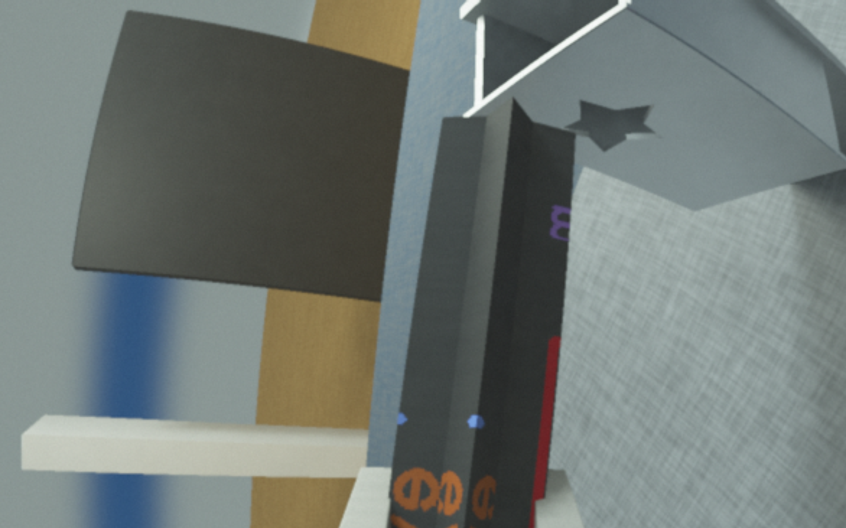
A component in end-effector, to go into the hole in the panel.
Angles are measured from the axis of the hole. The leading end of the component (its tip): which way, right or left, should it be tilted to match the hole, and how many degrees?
Left, 4°
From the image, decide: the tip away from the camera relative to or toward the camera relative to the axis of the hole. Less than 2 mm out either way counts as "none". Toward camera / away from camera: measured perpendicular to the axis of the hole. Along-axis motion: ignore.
toward
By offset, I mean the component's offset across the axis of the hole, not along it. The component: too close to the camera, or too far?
Too close
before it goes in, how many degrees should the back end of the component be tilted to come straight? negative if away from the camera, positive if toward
-6°
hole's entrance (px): (611, 126)
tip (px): (508, 133)
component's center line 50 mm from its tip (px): (482, 358)
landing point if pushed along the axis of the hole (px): (508, 76)
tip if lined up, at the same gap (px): (613, 178)
